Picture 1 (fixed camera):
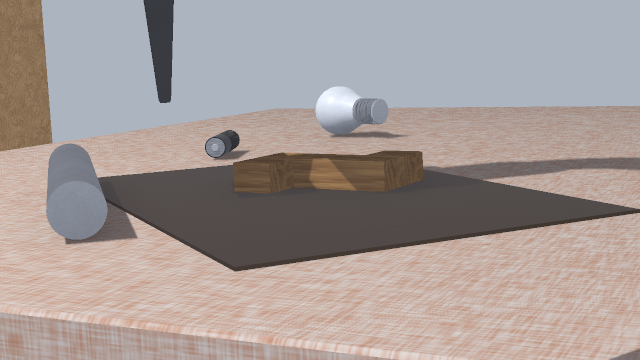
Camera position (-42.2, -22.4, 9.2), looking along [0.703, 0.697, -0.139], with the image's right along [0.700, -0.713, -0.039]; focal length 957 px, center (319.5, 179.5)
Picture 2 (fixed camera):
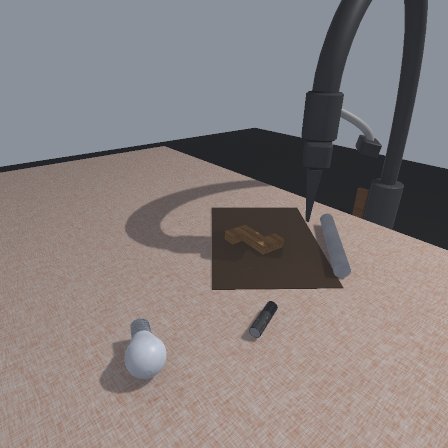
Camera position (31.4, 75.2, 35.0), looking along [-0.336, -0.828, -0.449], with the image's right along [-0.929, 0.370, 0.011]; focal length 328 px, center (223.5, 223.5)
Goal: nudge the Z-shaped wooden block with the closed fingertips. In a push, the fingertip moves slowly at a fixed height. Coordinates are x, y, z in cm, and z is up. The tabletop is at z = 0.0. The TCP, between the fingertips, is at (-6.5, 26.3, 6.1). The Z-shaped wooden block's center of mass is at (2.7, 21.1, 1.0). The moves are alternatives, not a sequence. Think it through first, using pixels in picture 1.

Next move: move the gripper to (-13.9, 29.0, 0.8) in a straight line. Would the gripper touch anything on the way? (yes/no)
Path of the gripper's tip: (164, 102) to (41, 199)
Height above the table: 6.1 cm to 0.8 cm
After 5.9 cm, a finger hits the steel rod at (83, 162).
Answer: yes

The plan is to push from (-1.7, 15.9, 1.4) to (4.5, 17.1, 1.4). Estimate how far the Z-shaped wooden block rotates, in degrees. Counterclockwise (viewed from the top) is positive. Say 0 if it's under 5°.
Center of mass: (329, 171)
Path: (342, 178) to (394, 165)
Looking along the push, its line passes 4.4 cm right of the center of mass.
Pushing on the right turns it counterclockwise.
Answer: 23

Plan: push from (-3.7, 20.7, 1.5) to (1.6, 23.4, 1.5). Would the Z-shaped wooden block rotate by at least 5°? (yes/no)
Center of mass: (329, 171)
Path: (262, 175) to (294, 163)
Looking along the push, its line passes 2.5 cm left of the center of mass.
Pushing on the left turns it clockwise.
Answer: yes

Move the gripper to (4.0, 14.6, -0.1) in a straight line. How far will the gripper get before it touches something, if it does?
Path of the gripper's tip: (164, 102) to (420, 192)
Height above the table: 6.1 cm to -0.1 cm
After 12.7 cm, a finger hits the Z-shaped wooden block at (360, 160).
Answer: About 12.7 cm

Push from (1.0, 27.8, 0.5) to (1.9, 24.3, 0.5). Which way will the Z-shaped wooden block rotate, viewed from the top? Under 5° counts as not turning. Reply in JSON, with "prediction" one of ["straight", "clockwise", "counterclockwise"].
Center of mass: (329, 171)
Path: (243, 175) to (288, 177)
The line of the push goes through the center of mass.
That leaves almost no lever to turn it.
Answer: {"prediction": "straight"}

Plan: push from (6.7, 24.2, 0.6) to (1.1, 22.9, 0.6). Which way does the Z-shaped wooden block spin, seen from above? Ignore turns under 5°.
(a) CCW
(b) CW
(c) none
Center of mass: (329, 171)
Path: (338, 166) to (294, 177)
Looking along the push, its line passes 2.1 cm right of the center of mass.
Pushing on the right turns it counterclockwise.
Answer: a

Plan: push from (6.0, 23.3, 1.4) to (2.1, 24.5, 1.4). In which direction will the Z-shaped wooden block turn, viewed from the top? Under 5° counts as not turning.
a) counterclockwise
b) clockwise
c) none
Center of mass: (329, 171)
Path: (340, 157) to (287, 163)
Looking along the push, its line passes 3.1 cm right of the center of mass.
Pushing on the right turns it counterclockwise.
Answer: a

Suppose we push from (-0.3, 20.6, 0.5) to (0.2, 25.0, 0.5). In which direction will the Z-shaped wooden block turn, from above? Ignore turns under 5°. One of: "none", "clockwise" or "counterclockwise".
Center of mass: (329, 171)
Path: (304, 184) to (262, 179)
Looking along the push, its line passes 2.9 cm left of the center of mass.
Pushing on the left turns it clockwise.
Answer: clockwise
